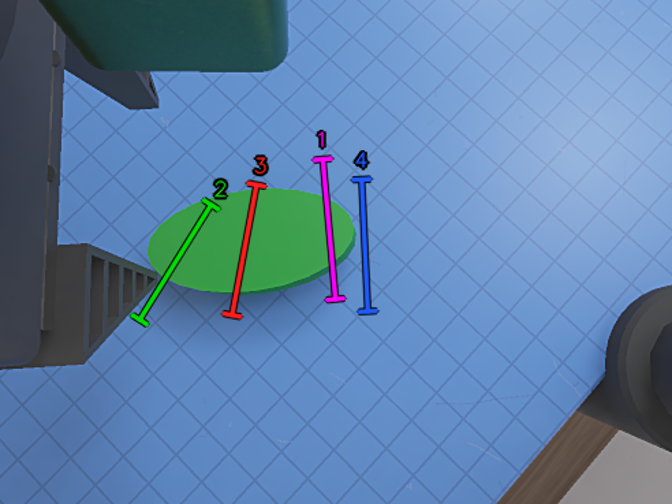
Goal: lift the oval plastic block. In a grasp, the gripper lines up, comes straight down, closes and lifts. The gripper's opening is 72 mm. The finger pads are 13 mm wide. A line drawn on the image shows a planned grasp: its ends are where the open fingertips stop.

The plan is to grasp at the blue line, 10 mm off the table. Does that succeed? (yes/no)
no
